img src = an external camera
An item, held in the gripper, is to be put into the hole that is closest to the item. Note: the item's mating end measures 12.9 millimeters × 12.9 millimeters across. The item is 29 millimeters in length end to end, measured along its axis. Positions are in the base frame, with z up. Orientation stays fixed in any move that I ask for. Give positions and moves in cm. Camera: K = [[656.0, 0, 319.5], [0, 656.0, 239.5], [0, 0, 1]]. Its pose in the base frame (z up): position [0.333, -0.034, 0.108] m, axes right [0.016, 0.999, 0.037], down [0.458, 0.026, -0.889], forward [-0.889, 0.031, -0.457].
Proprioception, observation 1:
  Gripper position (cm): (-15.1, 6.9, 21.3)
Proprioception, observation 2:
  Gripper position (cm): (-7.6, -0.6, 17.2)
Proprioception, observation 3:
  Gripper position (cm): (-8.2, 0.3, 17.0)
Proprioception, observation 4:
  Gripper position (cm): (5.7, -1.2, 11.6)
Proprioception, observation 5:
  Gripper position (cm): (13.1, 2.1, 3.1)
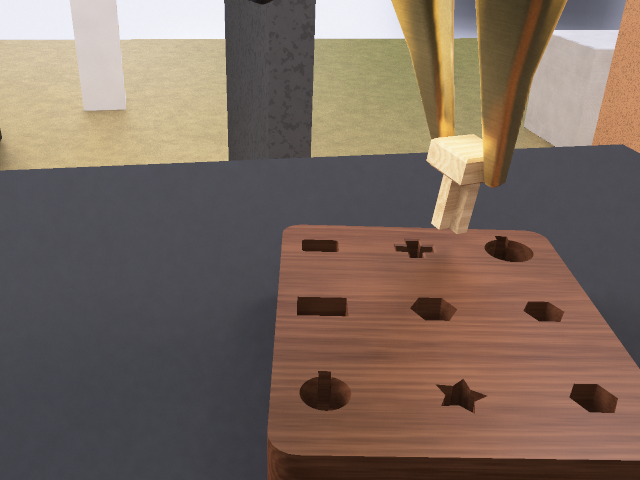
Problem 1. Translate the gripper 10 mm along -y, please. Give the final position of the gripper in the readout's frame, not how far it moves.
(13.1, 1.1, 3.1)
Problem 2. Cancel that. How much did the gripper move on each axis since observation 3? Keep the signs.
(21.3, 1.8, -13.9)
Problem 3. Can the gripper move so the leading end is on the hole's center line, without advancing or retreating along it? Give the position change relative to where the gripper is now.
(-0.1, -1.1, 0.0)
